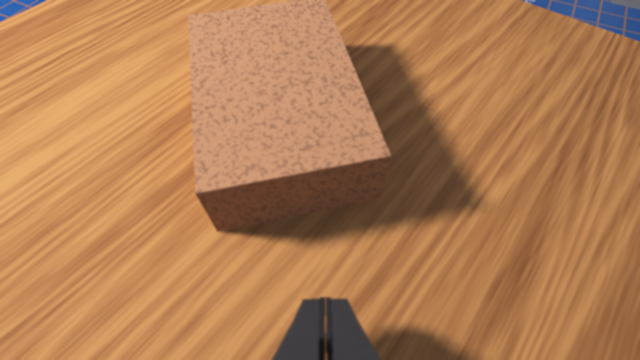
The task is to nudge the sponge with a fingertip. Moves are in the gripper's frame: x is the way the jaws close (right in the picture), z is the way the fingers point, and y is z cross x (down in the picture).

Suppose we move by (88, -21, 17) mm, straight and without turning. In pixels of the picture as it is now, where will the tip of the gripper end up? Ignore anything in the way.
(603, 226)

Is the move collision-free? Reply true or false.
true

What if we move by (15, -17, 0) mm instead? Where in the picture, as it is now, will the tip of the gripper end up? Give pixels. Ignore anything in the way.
(381, 257)

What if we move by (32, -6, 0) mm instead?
(442, 297)
